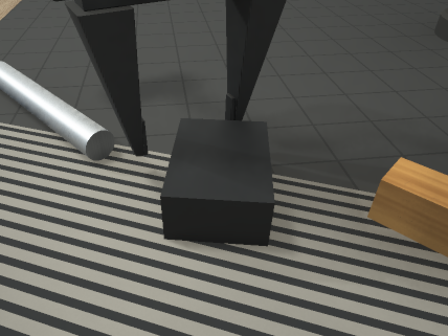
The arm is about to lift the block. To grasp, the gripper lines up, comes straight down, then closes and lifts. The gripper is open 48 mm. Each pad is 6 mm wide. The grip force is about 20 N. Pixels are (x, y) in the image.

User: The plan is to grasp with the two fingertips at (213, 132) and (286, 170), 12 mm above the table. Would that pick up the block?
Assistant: No
